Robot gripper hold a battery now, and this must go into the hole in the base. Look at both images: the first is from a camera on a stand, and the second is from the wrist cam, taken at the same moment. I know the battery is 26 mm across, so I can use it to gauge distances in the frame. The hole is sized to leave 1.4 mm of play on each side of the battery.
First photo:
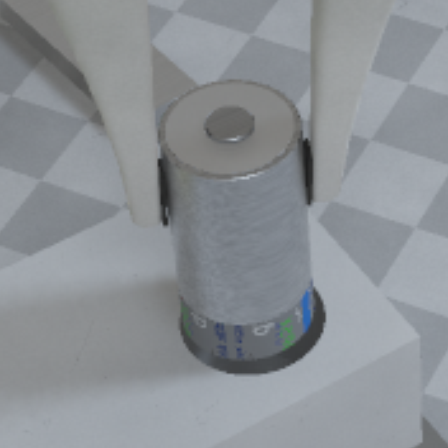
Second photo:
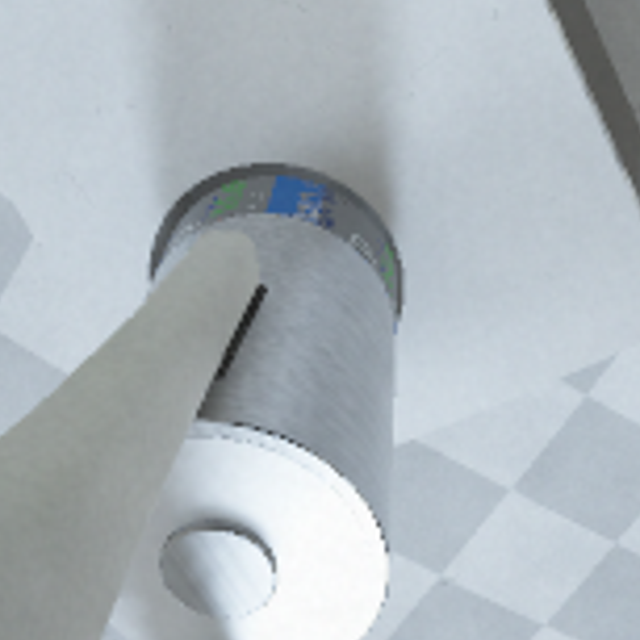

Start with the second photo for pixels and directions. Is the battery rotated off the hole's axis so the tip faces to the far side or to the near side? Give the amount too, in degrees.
0.0 degrees
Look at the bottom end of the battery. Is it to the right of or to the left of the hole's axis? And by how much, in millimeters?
right, 0.5 mm
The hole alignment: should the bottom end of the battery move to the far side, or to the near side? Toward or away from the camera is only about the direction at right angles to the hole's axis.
far side
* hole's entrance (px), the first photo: (252,318)
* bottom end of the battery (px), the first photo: (248,310)
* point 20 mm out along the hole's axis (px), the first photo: (245,249)
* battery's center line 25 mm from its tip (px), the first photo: (239,222)
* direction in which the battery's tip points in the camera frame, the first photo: [-0.01, 0.71, 0.71]
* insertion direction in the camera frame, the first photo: [-0.01, 0.71, 0.71]
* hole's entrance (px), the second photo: (275,284)
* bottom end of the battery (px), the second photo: (279,285)
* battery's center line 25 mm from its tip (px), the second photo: (253,401)
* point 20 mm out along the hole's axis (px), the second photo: (255,372)
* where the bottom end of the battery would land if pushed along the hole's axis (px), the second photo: (281,278)
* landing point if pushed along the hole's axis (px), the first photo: (248,316)
